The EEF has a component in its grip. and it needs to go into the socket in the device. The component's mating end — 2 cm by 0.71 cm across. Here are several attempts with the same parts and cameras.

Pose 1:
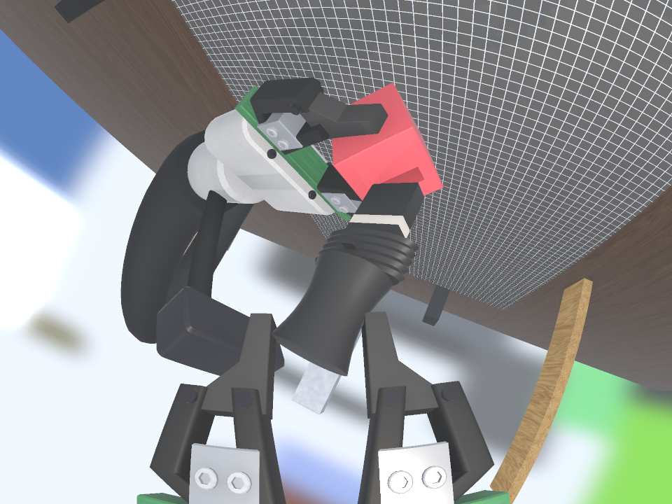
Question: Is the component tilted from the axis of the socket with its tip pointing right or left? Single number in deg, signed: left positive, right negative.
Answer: -30.8
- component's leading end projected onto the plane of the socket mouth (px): x=396, y=180
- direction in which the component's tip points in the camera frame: [0.47, -0.78, 0.42]

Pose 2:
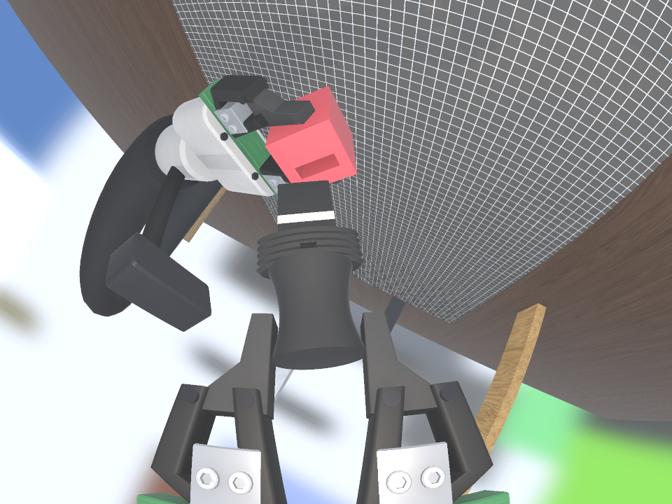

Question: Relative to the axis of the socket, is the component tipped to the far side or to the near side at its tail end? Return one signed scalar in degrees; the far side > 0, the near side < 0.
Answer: 2.0

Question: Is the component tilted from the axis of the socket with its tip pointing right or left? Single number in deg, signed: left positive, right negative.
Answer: 5.6
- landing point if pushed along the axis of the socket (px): x=306, y=151
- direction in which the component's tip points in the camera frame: [-0.12, -0.81, 0.57]

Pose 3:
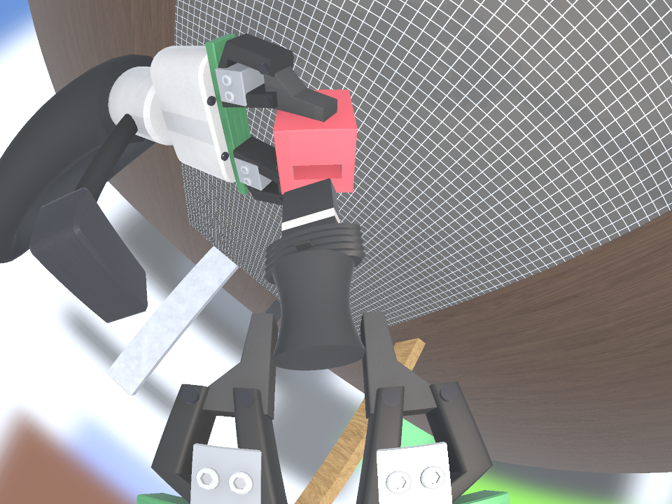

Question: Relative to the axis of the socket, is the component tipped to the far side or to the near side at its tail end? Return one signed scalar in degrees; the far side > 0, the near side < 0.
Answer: 0.3

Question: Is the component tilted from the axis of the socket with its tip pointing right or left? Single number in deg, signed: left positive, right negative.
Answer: 1.7
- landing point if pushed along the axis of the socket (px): x=309, y=175
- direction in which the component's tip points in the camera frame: [-0.08, -0.80, 0.60]
